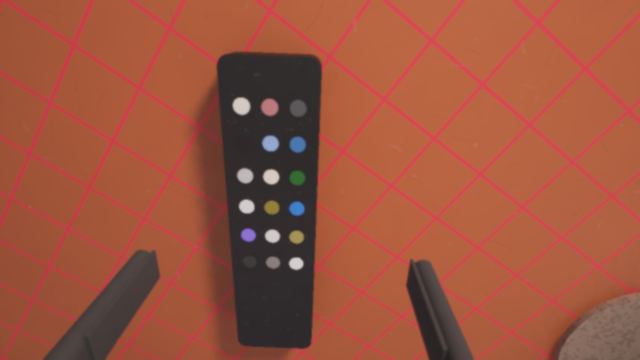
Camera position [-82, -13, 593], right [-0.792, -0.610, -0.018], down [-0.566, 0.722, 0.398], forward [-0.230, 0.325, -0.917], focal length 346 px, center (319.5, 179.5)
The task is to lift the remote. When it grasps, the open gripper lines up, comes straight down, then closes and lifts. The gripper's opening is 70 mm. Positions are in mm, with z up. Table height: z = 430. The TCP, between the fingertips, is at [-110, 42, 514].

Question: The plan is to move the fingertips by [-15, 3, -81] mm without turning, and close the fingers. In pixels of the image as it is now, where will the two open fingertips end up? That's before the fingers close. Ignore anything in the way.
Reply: [254, 183] and [392, 188]

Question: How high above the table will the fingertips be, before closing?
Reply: 3 mm

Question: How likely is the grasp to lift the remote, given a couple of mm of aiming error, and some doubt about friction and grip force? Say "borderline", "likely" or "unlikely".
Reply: unlikely
